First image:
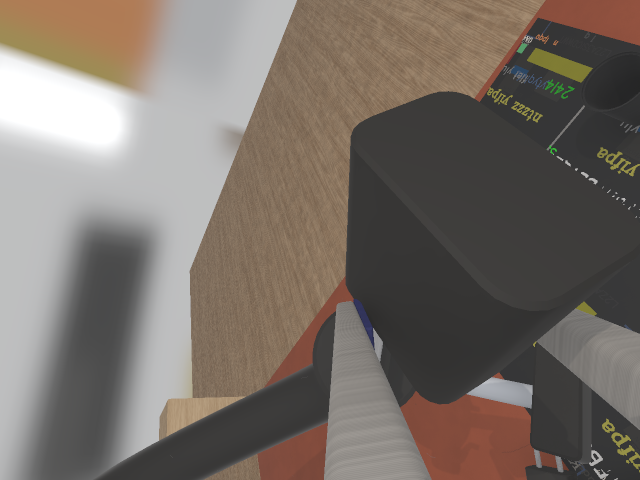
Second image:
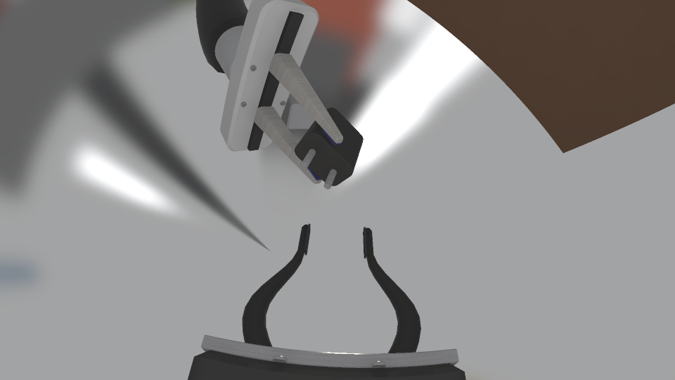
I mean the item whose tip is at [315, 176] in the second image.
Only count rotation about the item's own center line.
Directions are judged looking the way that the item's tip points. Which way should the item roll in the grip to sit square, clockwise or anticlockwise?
Clockwise
